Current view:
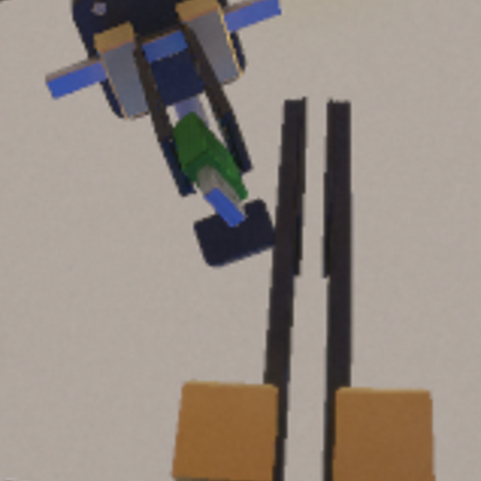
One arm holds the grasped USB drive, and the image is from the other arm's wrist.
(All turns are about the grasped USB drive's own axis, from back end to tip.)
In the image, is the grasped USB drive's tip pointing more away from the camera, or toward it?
Toward

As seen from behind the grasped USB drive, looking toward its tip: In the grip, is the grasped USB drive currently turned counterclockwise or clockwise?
Clockwise

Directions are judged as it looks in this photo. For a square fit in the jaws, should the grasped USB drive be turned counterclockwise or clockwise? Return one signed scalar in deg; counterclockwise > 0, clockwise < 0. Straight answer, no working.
-19
